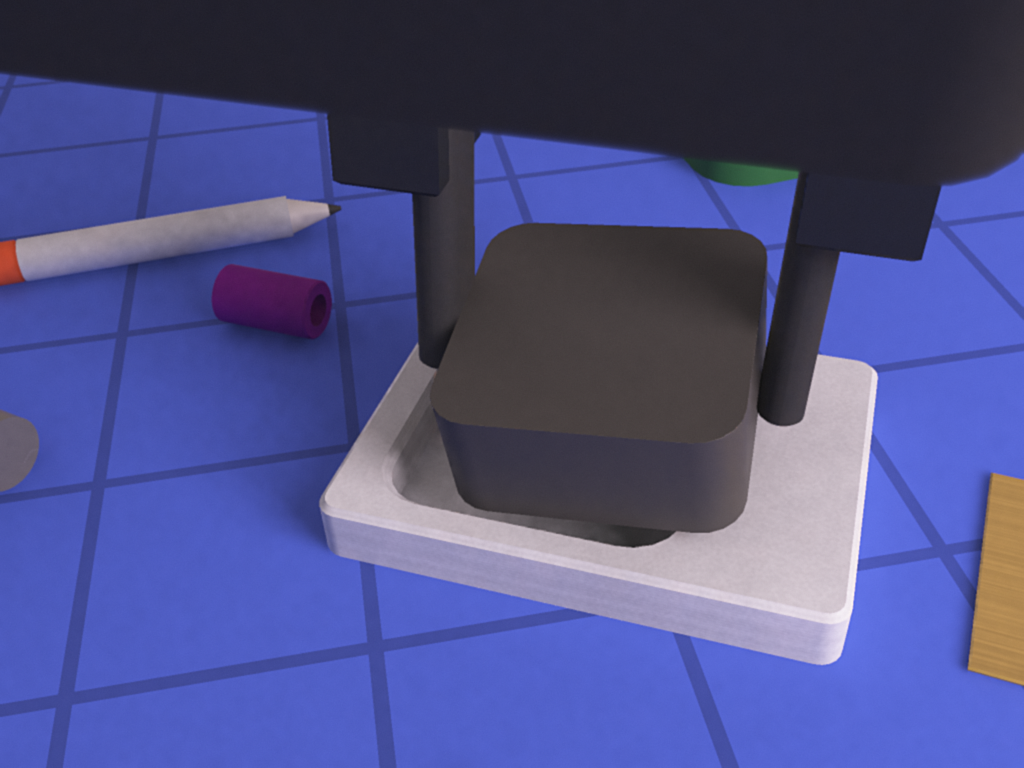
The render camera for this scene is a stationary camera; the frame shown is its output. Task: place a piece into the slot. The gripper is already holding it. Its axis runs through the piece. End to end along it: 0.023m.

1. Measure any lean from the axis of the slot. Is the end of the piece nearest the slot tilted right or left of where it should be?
right
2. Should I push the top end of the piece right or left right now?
Right
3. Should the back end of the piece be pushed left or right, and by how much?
Right, 6°
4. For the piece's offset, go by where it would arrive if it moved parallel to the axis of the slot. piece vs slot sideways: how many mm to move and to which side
11 mm, left
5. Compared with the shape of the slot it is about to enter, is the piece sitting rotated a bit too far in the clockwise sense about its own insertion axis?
No
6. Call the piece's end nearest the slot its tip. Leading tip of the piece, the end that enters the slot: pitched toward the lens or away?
Away
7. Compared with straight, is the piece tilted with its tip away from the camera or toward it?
It's tilted with its tip away from the camera.
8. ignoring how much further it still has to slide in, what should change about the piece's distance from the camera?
make it farther
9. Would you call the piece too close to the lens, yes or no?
Yes
